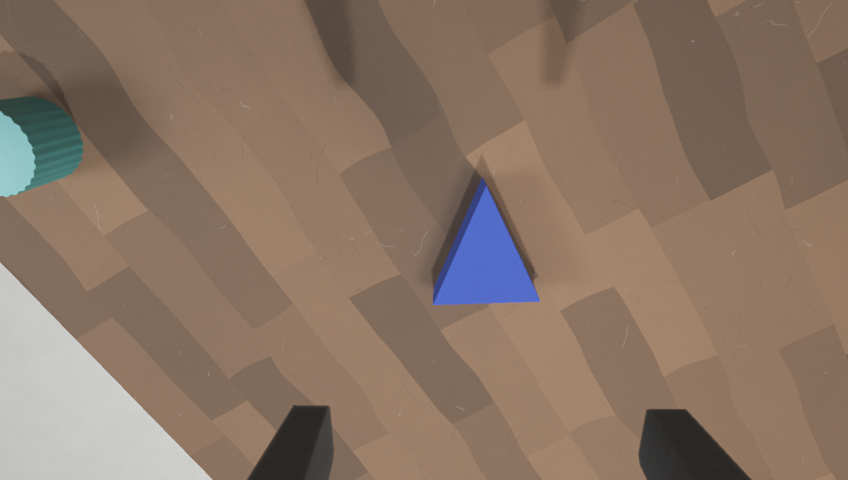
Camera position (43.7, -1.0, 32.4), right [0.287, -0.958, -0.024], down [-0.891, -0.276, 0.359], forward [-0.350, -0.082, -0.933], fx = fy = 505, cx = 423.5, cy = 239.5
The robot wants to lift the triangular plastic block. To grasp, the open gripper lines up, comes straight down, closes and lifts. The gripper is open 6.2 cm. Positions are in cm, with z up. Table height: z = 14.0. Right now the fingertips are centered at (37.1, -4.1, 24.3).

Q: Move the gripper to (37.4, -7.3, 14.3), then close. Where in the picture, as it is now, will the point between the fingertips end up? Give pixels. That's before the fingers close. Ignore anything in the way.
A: (541, 261)

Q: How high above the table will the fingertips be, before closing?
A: 0.3 cm

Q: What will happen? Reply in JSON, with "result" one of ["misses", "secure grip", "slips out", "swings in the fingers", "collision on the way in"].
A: {"result": "collision on the way in"}

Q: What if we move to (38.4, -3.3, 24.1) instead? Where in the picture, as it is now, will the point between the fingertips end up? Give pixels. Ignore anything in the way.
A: (467, 360)
